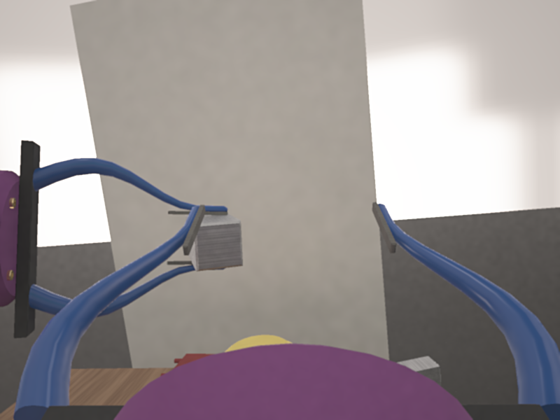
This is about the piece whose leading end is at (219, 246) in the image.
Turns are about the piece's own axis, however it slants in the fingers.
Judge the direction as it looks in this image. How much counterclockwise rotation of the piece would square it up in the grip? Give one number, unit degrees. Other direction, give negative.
-5
